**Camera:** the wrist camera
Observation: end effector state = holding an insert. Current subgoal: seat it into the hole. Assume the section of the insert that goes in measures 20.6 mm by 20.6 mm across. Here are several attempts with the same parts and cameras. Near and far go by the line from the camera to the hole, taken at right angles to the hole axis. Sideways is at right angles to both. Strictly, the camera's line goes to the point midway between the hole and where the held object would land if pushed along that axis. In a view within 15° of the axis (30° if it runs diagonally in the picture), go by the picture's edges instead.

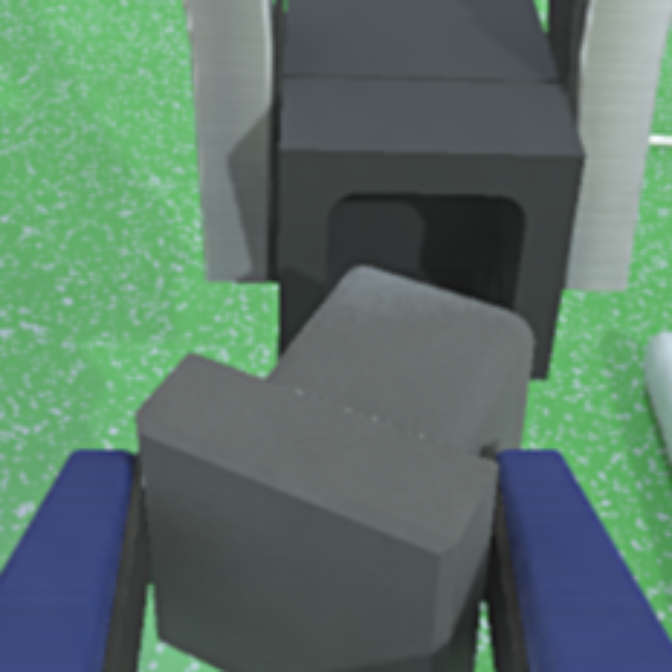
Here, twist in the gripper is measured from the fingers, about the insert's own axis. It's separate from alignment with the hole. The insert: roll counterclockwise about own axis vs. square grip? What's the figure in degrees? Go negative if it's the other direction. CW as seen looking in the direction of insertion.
0
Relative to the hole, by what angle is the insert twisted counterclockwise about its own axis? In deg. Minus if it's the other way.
2
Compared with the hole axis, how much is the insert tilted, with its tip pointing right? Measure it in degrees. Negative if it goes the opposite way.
27
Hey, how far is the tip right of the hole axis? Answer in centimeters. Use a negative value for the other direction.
-0.01
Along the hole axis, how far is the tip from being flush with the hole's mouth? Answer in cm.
1.49 cm

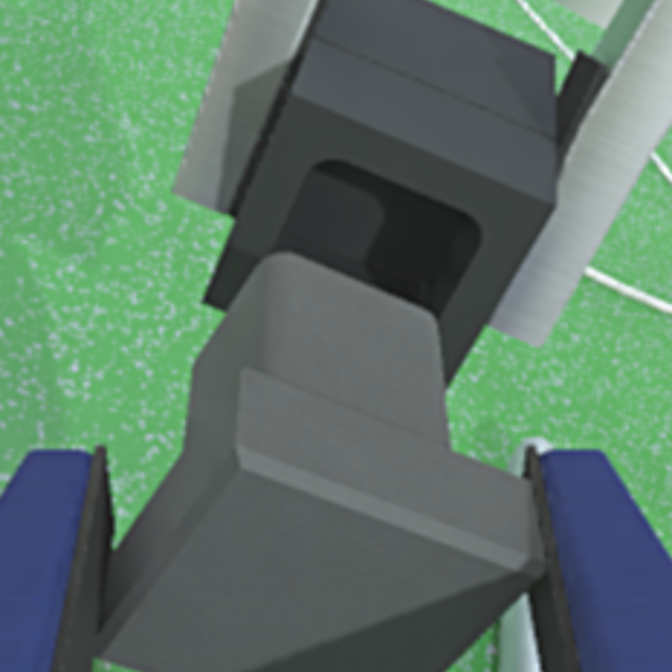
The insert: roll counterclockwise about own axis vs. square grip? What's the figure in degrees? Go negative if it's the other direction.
-29
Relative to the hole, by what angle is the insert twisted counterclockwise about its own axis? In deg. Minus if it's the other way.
-8
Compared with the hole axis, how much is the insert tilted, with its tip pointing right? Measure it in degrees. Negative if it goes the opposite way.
-10
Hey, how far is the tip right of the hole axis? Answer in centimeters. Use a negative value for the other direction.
-0.37
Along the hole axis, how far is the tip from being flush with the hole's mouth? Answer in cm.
2.00 cm

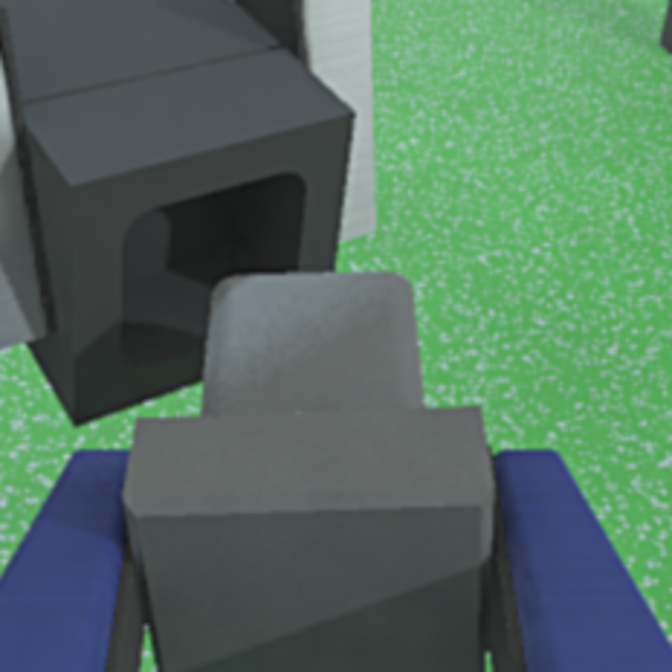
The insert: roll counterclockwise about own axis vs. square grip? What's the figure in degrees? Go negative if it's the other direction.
3
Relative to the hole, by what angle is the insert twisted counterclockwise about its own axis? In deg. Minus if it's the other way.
8
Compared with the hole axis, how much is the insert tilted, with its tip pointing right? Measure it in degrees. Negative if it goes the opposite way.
26
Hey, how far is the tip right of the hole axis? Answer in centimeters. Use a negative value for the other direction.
0.31
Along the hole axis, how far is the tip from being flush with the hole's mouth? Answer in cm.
1.27 cm

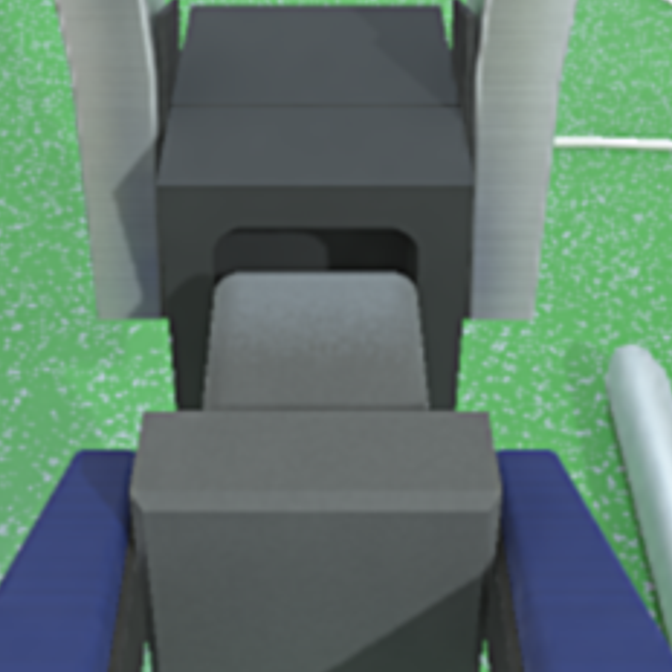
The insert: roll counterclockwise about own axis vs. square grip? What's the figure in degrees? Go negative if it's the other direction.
0
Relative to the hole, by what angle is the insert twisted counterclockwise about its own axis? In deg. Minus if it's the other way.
0
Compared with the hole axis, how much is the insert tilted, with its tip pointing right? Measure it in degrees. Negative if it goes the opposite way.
0
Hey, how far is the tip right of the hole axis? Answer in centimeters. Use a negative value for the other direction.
0.00
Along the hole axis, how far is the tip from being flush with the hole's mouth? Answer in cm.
0.68 cm

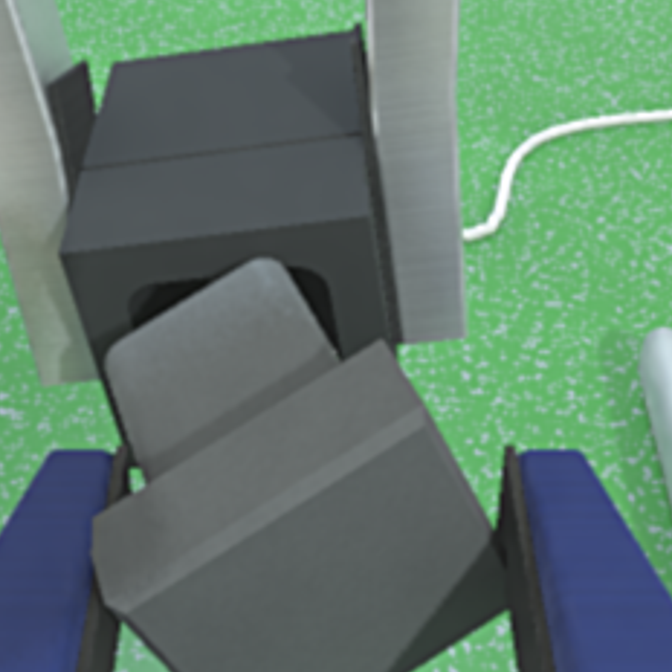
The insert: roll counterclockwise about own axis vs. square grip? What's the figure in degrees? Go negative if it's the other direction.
24
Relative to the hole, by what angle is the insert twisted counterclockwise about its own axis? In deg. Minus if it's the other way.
15
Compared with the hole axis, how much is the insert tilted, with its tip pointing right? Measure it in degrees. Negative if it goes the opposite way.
-20
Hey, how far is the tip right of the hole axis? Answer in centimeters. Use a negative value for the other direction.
-0.13
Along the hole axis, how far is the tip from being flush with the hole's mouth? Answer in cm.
0.61 cm
